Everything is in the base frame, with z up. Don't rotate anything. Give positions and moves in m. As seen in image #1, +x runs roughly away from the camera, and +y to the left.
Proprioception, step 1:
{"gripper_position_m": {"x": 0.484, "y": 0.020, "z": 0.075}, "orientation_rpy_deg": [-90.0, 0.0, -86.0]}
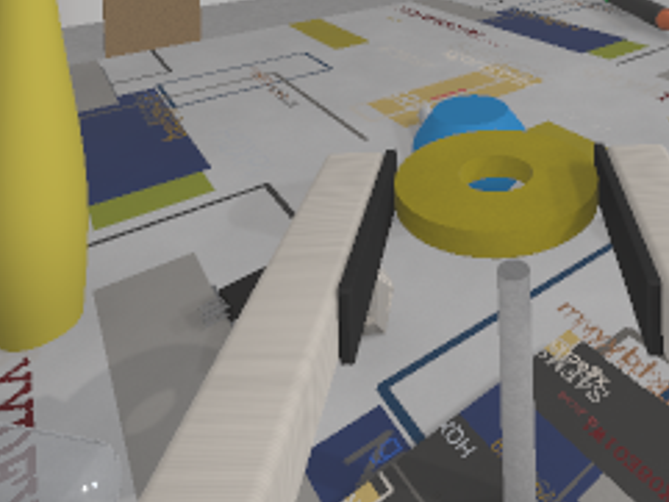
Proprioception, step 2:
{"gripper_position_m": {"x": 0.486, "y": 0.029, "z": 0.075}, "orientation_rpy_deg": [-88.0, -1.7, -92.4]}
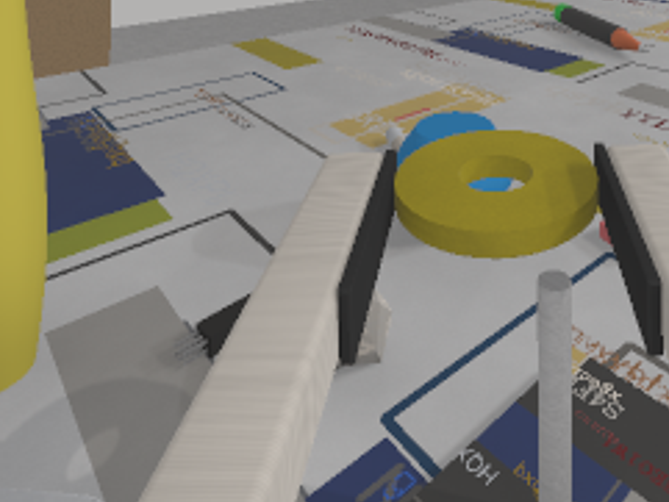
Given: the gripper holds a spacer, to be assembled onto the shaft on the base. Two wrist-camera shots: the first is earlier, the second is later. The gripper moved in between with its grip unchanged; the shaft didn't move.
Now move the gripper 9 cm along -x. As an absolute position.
{"x": 0.396, "y": 0.029, "z": 0.075}
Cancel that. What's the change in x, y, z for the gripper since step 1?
{"x": 0.002, "y": 0.009, "z": 0.000}
